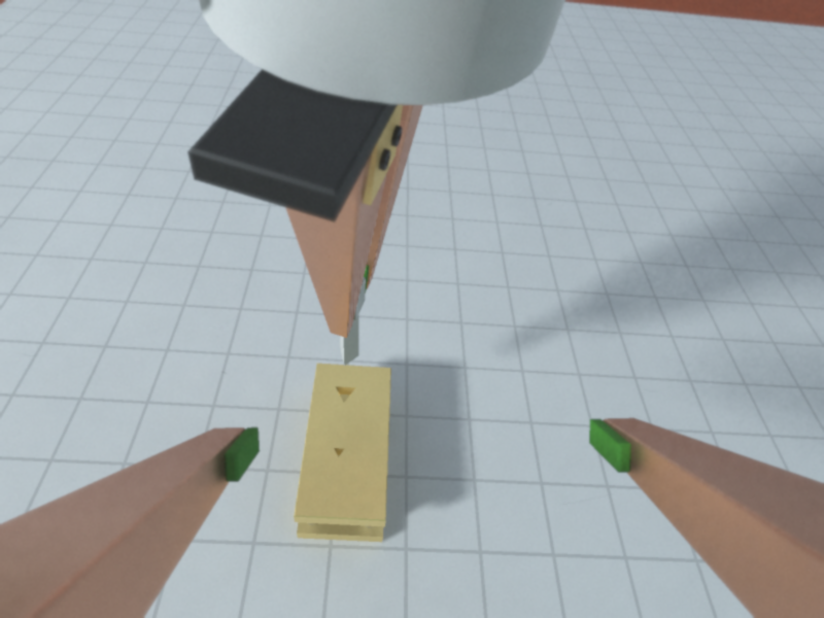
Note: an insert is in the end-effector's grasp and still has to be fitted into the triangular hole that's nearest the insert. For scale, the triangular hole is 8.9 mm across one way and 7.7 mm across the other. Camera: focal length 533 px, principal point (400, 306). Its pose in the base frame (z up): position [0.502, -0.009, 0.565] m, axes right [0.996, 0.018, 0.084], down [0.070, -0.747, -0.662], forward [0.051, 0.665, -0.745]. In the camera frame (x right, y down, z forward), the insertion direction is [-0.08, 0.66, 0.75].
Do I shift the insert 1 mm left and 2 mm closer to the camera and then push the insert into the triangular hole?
No. That move goes the wrong way. Twist the insert 14° counterclockwise, as seen from its upper end. Shift the insert 1 mm left and 2 mm farther from the camera. Then push it straight in.
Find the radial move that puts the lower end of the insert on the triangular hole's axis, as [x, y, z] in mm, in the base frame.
[-1.1, 1.6, 0.0]
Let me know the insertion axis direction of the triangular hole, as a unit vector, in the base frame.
[0.00, 0.00, -1.00]
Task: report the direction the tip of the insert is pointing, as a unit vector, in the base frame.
[0.03, -0.02, -1.00]
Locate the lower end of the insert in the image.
(348, 357)
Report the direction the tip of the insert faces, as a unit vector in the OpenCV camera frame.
[-0.06, 0.68, 0.73]
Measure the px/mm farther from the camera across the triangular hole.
2.0
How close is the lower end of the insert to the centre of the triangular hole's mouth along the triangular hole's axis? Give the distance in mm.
28 mm
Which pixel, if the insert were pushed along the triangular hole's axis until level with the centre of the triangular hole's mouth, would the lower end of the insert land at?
(347, 395)
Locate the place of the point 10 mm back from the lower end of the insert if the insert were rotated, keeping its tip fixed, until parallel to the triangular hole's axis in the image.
(348, 341)
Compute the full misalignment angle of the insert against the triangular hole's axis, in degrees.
2
